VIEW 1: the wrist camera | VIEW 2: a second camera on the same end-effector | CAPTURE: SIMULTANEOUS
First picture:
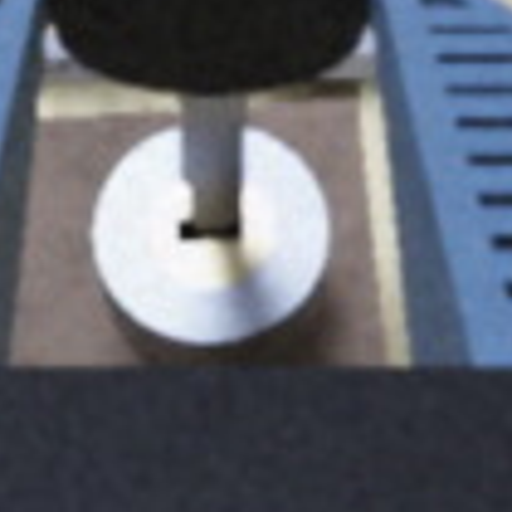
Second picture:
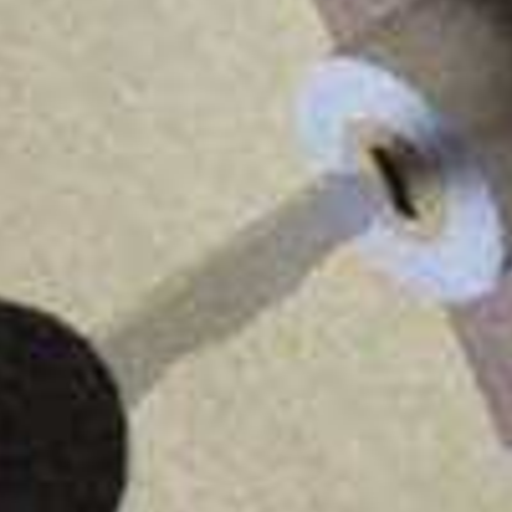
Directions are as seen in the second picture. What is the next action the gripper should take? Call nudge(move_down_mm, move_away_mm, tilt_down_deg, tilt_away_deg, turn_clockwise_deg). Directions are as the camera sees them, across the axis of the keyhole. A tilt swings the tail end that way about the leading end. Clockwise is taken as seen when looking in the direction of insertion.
nudge(0.3, -0.8, 1, 0, -3)
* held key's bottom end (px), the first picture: (209, 217)
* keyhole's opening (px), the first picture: (210, 228)
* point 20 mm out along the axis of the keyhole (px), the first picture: (206, 145)
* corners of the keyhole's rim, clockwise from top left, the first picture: (174, 217), (245, 213), (247, 240), (176, 244)
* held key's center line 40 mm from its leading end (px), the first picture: (209, 28)
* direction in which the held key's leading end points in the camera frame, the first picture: [0.00, 0.57, 0.82]
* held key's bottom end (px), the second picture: (378, 188)
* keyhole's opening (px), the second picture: (393, 182)
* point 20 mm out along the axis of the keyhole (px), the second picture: (221, 307)
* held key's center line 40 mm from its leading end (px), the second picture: (16, 438)
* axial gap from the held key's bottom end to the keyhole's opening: 1.1 mm
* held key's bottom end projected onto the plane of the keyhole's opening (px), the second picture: (387, 182)
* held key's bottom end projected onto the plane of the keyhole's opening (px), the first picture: (209, 221)
